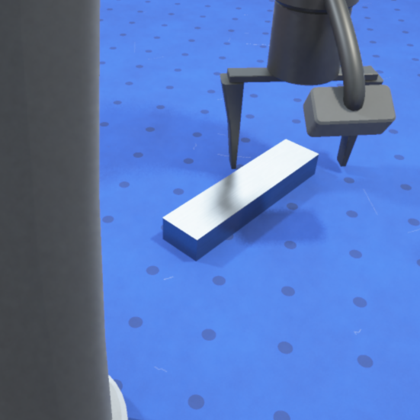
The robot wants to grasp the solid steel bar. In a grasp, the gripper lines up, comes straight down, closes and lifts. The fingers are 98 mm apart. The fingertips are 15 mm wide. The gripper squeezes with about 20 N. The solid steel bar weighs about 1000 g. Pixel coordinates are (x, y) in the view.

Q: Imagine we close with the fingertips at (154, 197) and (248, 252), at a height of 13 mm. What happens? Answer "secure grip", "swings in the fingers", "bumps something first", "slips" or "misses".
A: swings in the fingers
